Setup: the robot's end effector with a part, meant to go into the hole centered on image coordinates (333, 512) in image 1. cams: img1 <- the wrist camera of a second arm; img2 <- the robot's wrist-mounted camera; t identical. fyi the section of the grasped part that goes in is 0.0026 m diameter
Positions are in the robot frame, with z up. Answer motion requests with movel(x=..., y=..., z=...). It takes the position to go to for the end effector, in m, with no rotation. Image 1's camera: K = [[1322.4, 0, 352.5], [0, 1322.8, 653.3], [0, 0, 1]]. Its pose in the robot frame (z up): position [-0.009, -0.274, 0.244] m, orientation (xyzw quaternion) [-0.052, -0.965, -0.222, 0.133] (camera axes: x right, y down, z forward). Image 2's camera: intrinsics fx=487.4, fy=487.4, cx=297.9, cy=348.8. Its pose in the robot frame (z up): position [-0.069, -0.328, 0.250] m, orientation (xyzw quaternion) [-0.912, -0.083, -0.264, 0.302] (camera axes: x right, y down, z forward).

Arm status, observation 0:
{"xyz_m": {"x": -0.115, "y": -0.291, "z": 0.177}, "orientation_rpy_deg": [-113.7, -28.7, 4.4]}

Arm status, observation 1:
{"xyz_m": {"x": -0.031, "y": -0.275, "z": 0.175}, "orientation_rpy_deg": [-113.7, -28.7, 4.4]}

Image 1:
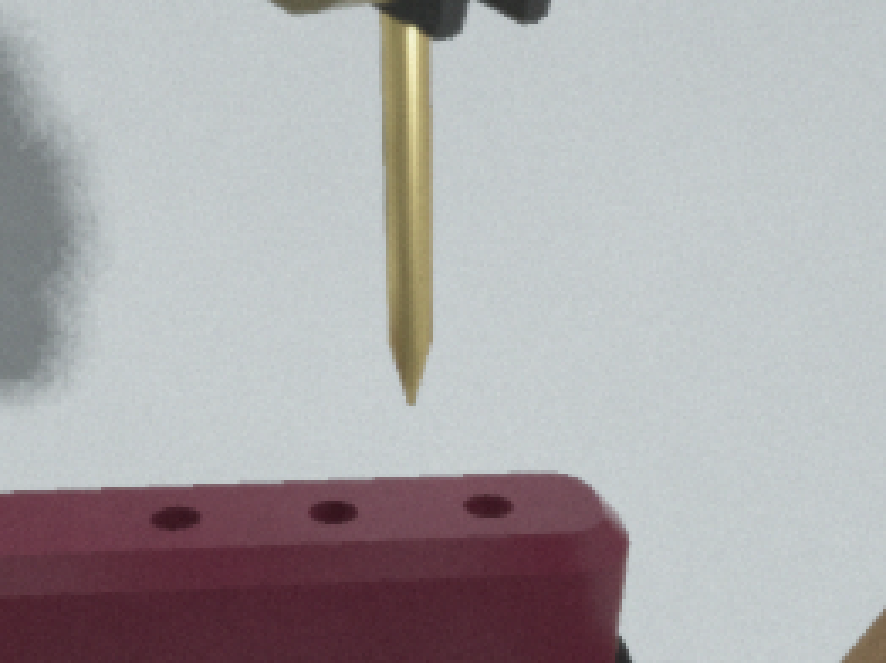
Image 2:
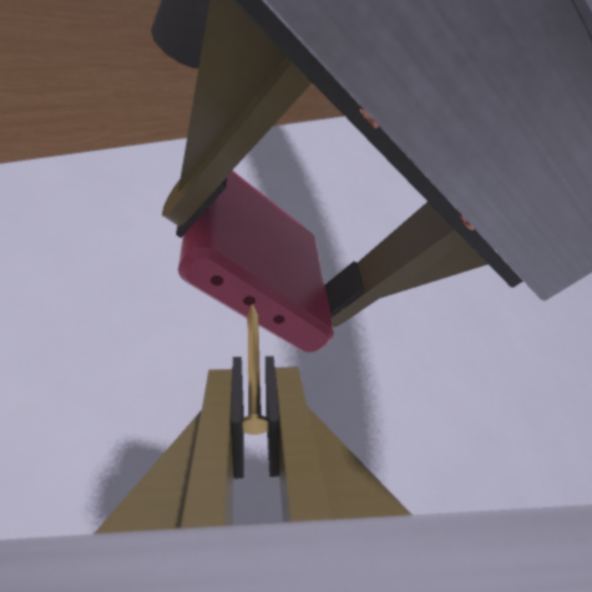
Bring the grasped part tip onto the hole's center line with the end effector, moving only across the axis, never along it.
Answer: movel(x=-0.028, y=-0.276, z=0.168)
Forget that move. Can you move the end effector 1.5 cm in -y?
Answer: movel(x=-0.031, y=-0.290, z=0.175)
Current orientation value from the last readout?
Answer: [-113.7, -28.7, 4.4]
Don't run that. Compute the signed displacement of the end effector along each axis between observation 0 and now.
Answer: {"x": 0.084, "y": 0.016, "z": -0.002}
